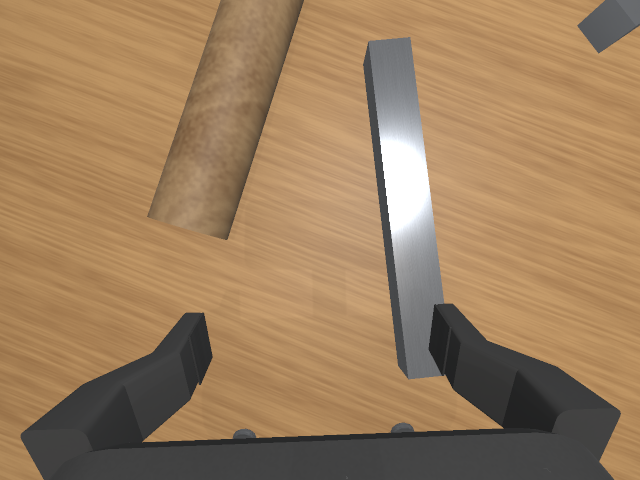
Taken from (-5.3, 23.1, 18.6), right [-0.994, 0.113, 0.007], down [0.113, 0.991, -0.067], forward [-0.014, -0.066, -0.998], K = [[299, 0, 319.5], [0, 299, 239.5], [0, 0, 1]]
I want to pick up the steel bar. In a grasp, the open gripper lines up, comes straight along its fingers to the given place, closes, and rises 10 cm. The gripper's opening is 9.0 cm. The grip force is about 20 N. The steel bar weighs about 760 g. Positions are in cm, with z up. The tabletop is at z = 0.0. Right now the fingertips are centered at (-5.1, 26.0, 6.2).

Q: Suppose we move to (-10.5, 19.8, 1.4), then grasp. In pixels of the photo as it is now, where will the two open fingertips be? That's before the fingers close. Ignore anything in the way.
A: (322, 195) and (477, 190)

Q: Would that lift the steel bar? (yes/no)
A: yes

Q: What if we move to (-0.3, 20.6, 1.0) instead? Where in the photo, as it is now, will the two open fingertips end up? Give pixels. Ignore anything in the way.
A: (152, 229) and (305, 224)

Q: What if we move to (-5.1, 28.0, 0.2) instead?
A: (248, 344) and (398, 338)
